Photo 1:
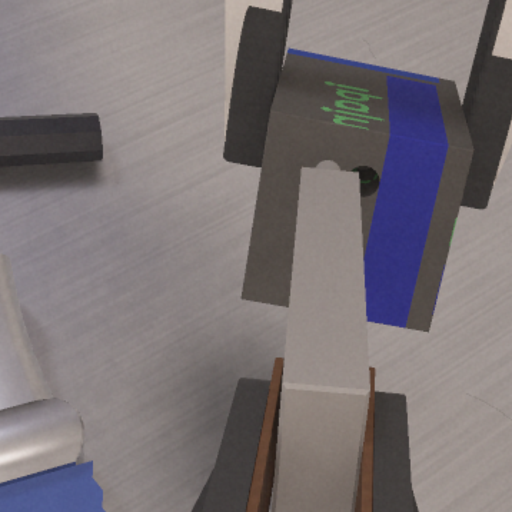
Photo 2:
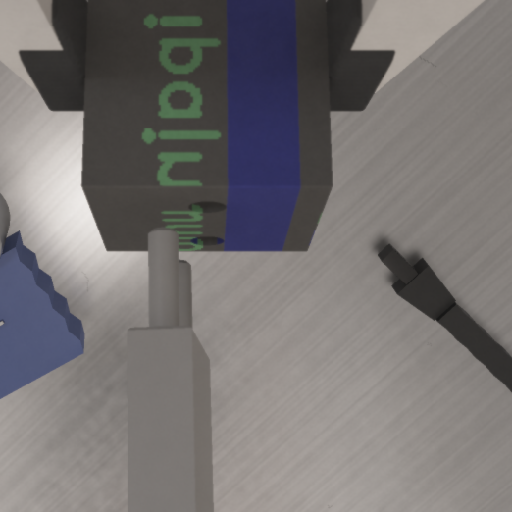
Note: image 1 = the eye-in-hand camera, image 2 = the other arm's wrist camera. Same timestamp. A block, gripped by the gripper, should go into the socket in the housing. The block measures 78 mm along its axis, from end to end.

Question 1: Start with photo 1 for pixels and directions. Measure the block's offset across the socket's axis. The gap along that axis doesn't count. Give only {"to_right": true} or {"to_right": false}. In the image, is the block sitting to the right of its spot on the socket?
{"to_right": false}
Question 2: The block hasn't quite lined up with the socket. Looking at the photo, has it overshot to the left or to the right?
It has overshot to the left.
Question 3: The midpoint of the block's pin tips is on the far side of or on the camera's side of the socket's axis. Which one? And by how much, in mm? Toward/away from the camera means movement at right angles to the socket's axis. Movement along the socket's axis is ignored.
Camera's side, 2.4 mm
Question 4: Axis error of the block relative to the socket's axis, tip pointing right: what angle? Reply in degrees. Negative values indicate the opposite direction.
-1
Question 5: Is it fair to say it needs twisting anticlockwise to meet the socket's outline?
No
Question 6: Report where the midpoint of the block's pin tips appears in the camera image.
[322, 224]
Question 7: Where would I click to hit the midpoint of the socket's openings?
[352, 232]
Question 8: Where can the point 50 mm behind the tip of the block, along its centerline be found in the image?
[317, 373]
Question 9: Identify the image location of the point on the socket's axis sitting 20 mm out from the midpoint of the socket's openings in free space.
[351, 281]
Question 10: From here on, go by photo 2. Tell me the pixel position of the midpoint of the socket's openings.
[207, 225]
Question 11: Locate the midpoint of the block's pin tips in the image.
[170, 247]
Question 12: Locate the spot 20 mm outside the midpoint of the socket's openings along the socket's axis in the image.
[207, 359]
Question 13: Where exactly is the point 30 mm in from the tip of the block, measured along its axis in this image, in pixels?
[174, 458]
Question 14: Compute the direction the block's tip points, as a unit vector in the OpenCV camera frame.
[-0.02, -0.96, 0.28]
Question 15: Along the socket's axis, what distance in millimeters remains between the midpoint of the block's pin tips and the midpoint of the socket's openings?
3.8 mm
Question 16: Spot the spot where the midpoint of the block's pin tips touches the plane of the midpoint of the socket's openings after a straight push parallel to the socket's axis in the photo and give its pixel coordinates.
[171, 221]
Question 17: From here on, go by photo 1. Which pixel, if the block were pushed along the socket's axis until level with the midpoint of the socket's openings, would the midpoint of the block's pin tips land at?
[323, 216]
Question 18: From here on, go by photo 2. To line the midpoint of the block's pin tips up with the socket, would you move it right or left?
Right
